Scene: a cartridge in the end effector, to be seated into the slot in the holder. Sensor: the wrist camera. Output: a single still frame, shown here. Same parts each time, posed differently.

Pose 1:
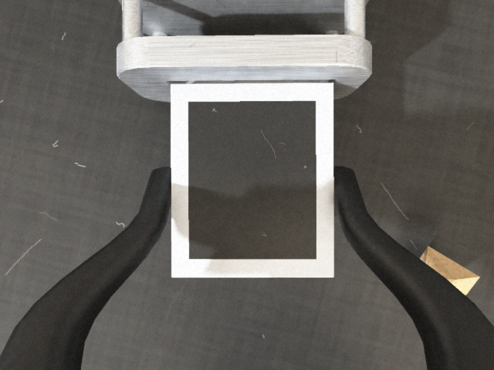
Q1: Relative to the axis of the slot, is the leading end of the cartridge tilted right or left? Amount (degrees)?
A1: 0°

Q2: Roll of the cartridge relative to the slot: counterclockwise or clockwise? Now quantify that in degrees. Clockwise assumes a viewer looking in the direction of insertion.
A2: 0°

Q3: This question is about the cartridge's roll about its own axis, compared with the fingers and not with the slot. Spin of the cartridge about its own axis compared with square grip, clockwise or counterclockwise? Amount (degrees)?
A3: 0°

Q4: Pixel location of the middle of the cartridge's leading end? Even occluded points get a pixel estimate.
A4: (251, 87)

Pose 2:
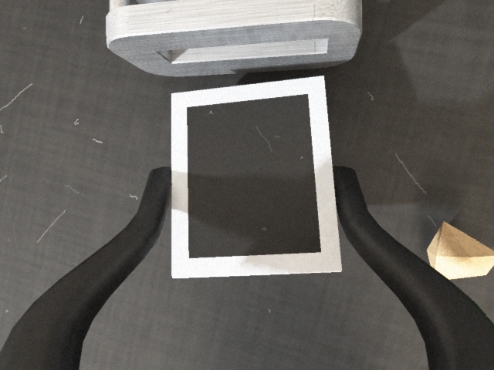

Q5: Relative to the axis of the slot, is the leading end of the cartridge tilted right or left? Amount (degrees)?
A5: 2° left

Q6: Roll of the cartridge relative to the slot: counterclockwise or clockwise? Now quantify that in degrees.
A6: 2° clockwise

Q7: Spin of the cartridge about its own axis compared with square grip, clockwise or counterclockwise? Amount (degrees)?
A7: 8° counterclockwise

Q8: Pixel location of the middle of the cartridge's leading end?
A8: (247, 91)

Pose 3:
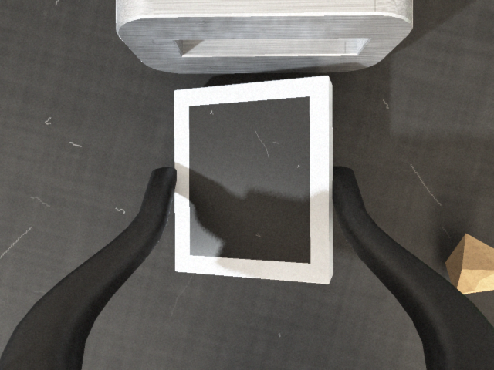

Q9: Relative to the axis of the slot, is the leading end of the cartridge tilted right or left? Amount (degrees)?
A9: 0°

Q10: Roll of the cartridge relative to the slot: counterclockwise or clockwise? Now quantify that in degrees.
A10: 18° counterclockwise

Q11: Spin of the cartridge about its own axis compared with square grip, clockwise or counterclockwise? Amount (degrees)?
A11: 18° counterclockwise

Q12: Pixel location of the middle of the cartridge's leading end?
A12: (251, 87)

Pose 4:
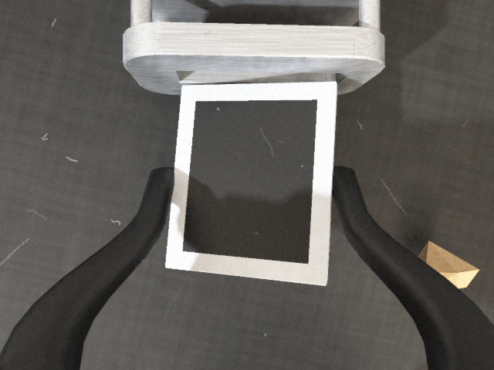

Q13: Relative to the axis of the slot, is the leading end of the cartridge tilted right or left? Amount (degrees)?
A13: 4° right

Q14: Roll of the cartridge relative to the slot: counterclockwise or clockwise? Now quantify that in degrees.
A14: 18° counterclockwise

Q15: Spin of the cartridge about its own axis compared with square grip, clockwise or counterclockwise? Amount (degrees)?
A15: 13° counterclockwise

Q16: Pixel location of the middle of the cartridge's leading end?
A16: (258, 89)
